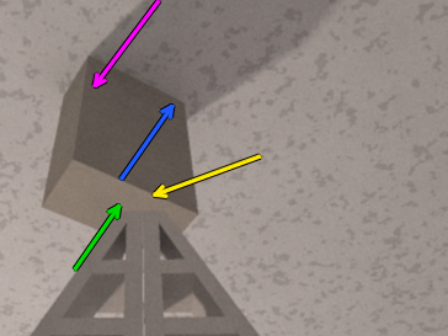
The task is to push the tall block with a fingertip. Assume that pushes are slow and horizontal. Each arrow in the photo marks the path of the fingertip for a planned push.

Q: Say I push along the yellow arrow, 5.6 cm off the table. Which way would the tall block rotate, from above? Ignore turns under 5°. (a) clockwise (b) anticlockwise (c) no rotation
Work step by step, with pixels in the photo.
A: The push goes from (259, 156) to (155, 194).
In the photo, it goes mostly left.
The center of mass is at (122, 147). Projected to the push's height, it's at (121, 164).
The push's line passes below the center of mass.
Pushing left, below the center of mass, turns it clockwise.
Answer: a
